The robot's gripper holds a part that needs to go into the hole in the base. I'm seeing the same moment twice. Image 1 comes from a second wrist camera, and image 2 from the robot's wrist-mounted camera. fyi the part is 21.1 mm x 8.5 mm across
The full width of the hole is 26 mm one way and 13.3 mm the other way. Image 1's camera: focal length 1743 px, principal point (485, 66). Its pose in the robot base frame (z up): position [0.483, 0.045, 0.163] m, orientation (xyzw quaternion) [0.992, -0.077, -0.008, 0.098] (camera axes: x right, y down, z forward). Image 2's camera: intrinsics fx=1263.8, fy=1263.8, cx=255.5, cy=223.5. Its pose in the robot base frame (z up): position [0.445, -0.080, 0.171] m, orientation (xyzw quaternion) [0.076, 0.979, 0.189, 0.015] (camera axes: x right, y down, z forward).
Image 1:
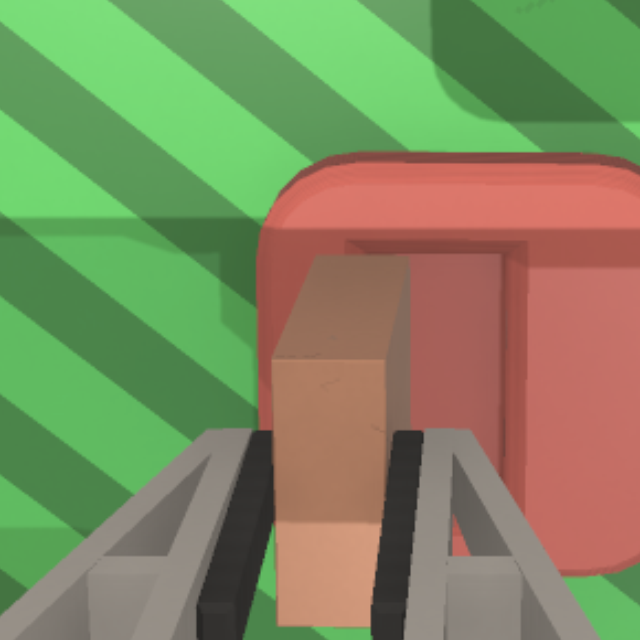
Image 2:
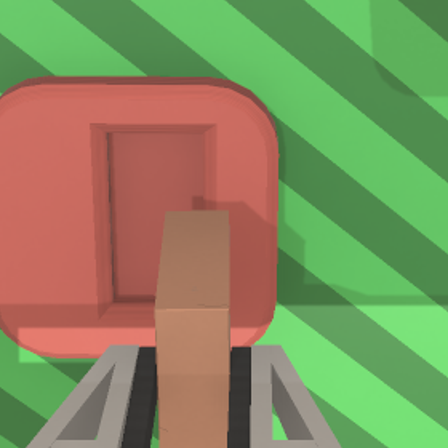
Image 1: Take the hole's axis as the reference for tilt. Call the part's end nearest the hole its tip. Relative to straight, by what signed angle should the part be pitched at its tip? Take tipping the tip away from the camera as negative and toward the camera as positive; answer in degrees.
+2°
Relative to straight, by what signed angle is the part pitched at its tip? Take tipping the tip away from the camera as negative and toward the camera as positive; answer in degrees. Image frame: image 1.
-2°
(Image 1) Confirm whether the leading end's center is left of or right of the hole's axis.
left
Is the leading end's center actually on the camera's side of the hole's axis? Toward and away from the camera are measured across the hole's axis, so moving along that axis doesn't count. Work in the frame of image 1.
yes
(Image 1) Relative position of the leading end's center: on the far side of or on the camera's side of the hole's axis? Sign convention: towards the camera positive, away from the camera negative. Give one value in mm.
4.3
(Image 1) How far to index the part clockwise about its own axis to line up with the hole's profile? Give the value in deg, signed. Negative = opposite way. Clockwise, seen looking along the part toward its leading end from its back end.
0
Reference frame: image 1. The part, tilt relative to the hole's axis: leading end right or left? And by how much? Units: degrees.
right, 1°
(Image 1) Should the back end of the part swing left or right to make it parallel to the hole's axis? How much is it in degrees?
right, 1°
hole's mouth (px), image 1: (436, 390)
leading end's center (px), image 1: (364, 367)
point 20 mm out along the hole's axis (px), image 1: (429, 480)
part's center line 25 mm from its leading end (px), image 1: (335, 477)
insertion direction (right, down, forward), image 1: [0.00, -0.20, 0.98]
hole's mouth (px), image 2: (155, 225)
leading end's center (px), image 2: (198, 281)
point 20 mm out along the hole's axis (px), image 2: (143, 285)
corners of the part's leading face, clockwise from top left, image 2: (165, 210), (229, 210), (230, 348), (169, 349)
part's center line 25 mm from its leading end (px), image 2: (194, 374)
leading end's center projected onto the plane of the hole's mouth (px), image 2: (200, 259)
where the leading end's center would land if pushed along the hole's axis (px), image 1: (369, 338)
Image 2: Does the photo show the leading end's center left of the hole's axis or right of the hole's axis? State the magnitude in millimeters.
right, 7.0 mm
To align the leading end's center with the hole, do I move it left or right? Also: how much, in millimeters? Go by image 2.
left, 7.0 mm
